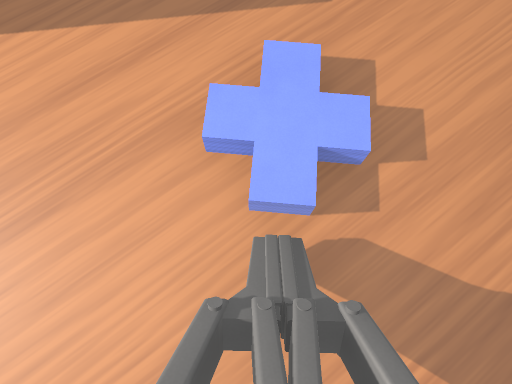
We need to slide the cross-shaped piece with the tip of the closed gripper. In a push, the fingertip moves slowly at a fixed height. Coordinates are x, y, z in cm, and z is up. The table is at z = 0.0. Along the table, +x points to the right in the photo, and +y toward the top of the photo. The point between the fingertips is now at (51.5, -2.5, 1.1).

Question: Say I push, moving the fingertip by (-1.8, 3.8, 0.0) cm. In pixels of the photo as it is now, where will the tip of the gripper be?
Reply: (235, 166)

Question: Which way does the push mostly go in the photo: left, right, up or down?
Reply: up

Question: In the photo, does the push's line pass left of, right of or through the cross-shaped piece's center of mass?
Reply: Left of it

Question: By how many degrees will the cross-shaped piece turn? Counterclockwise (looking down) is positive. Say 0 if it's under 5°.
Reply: -18
